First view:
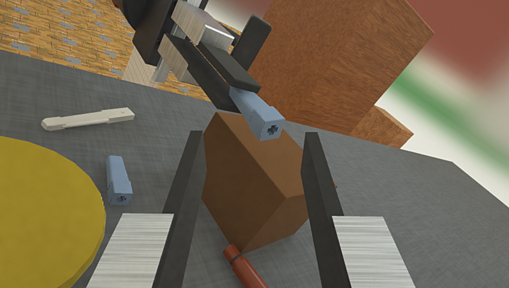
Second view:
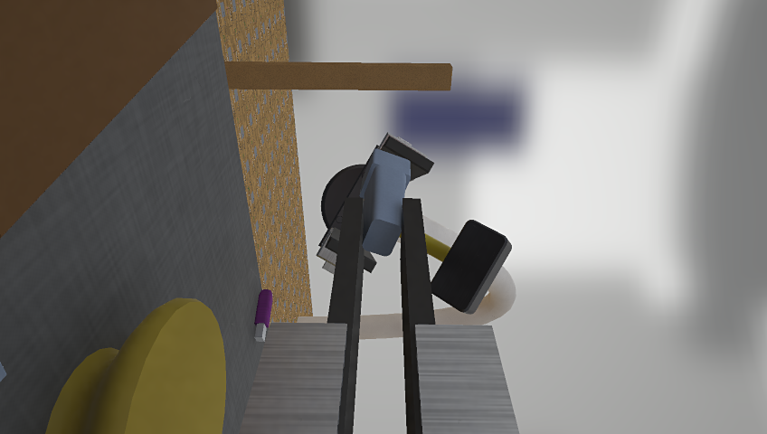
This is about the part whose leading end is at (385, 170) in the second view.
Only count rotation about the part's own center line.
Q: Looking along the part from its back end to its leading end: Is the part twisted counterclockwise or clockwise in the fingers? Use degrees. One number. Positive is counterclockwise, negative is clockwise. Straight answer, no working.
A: -19.7
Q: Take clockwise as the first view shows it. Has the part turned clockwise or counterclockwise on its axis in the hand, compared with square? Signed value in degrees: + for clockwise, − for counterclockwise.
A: -19.7
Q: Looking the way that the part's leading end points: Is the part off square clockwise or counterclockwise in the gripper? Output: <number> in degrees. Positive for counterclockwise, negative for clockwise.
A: -19.7
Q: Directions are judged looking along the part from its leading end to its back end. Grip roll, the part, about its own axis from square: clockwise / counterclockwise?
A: Counterclockwise
